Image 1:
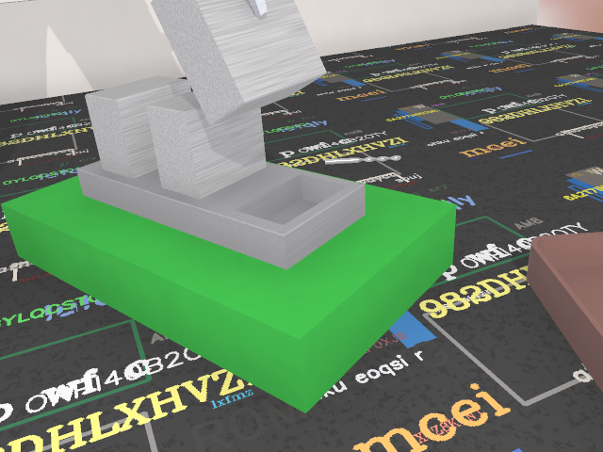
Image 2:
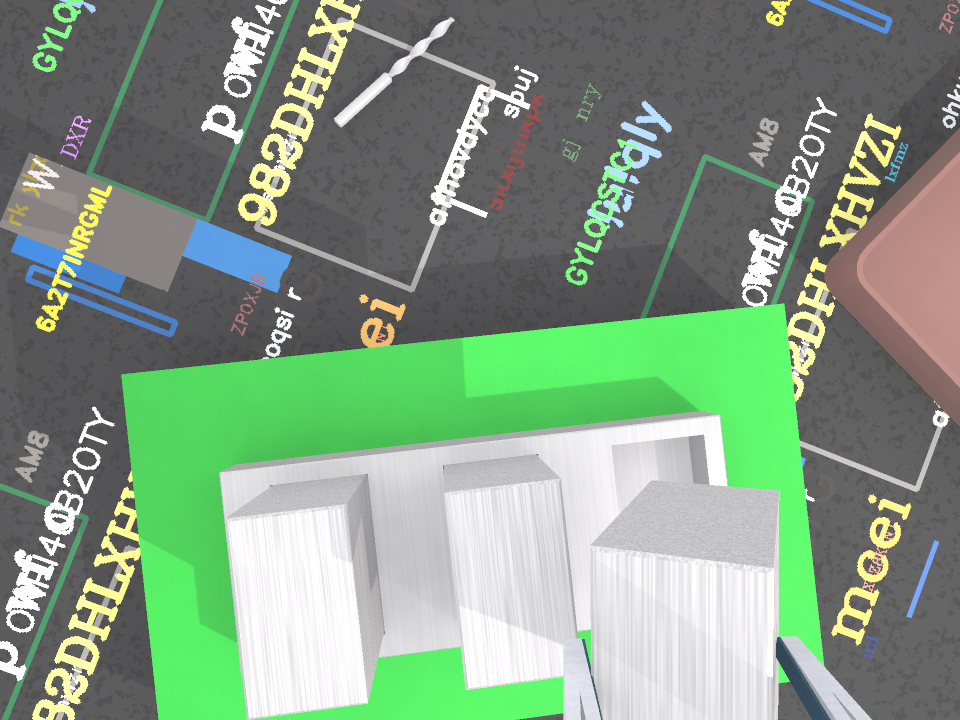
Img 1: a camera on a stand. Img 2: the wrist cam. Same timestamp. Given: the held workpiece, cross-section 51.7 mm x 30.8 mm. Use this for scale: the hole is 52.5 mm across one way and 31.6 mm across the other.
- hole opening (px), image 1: (293, 197)
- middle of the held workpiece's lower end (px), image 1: (269, 99)
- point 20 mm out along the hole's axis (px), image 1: (290, 159)
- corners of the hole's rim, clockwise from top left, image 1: (234, 209), (300, 174), (348, 185), (283, 225)
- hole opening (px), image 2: (666, 518)
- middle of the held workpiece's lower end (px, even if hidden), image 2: (713, 584)
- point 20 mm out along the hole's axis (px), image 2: (688, 533)
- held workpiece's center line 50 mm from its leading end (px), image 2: (684, 675)
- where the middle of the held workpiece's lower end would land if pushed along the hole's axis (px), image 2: (652, 534)
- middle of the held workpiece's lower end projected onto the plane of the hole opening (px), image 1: (278, 198)

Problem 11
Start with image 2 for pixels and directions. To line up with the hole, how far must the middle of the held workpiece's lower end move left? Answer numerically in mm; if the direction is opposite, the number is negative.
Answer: -4.9

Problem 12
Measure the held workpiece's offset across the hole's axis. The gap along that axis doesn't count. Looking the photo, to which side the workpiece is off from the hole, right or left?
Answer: Left

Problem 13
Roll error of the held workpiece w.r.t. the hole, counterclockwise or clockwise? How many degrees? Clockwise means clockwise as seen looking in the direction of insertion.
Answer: clockwise, 6°

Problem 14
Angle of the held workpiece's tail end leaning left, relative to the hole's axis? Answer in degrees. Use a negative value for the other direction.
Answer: 28

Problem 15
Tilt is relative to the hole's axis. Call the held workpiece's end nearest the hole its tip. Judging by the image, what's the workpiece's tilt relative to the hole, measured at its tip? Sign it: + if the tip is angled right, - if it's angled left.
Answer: 28°

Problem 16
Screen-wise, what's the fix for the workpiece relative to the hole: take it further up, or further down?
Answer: Take it further up on the screen.

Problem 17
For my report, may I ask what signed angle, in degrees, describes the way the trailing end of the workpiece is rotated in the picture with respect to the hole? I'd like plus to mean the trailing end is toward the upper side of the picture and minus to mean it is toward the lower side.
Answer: -3°

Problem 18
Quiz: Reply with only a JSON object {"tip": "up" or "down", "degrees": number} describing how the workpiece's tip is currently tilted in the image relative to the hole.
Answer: {"tip": "up", "degrees": 3}

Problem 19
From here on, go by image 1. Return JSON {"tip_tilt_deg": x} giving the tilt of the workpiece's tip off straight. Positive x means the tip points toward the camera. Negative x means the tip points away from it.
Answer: {"tip_tilt_deg": 20}

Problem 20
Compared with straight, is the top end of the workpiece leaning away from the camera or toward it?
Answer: Away
